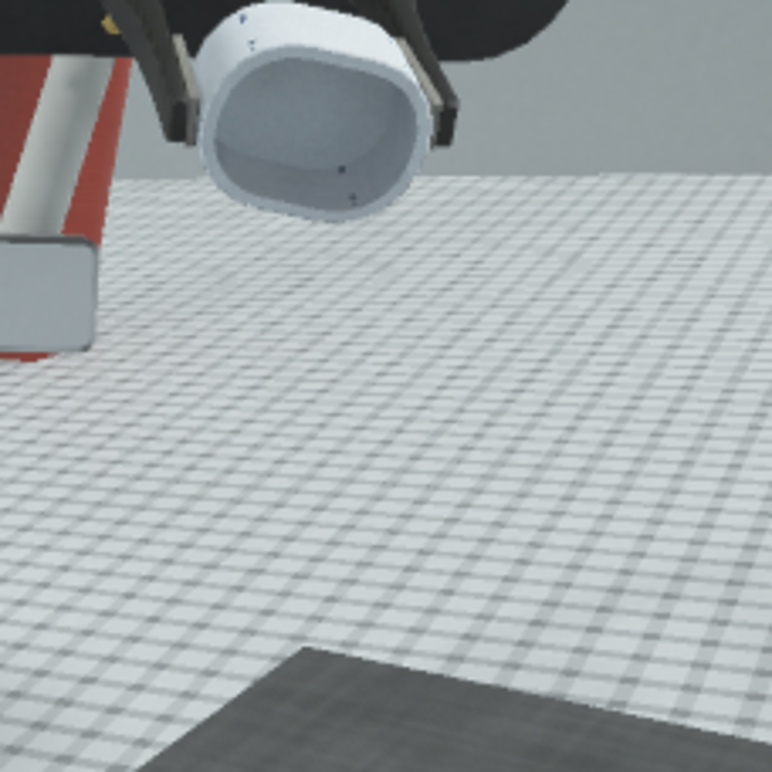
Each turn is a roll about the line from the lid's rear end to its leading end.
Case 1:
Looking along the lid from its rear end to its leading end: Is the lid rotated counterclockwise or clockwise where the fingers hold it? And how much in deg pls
counterclockwise, 12°
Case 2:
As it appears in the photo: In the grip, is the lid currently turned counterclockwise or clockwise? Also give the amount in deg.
clockwise, 12°
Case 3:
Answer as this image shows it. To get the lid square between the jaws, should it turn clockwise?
no
